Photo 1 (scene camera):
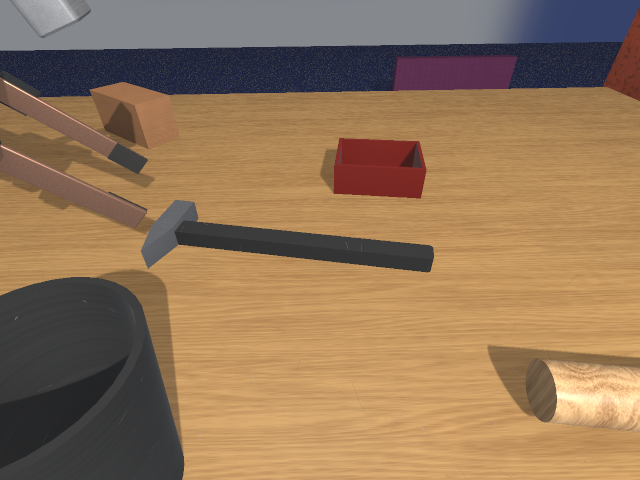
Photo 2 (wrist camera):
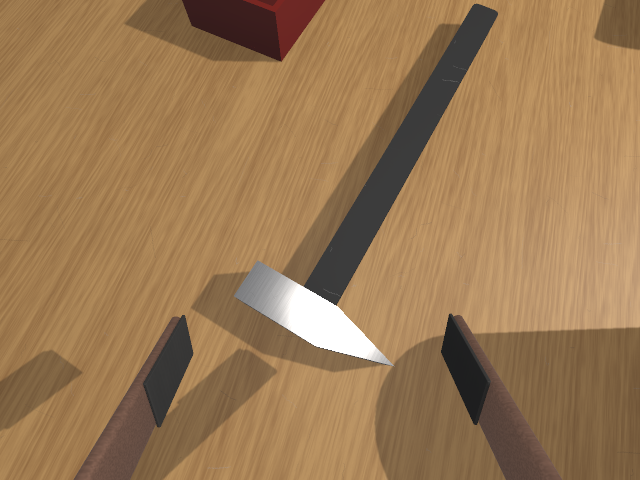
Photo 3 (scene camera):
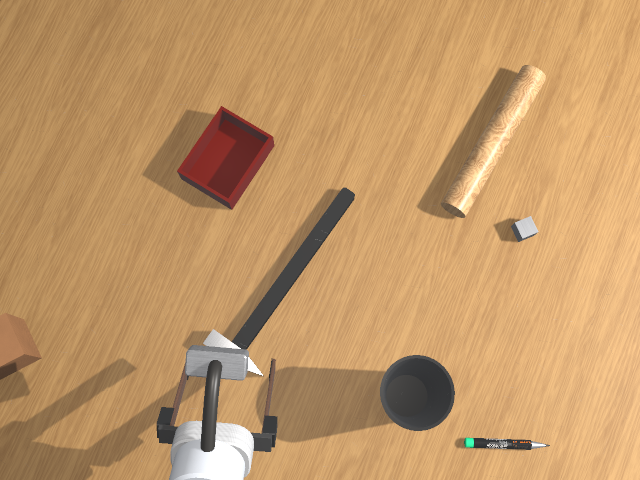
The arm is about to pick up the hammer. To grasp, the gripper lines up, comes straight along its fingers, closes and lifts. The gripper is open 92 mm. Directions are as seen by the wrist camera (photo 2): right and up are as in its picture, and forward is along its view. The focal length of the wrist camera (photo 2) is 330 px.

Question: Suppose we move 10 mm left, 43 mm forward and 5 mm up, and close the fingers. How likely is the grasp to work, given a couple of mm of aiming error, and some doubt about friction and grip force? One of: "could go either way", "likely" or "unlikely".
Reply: could go either way

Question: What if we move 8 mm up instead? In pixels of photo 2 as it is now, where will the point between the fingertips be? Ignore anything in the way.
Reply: (317, 311)

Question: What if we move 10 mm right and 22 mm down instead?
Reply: (344, 395)

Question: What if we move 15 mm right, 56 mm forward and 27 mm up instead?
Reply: (347, 253)

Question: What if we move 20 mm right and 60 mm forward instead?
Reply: (355, 302)
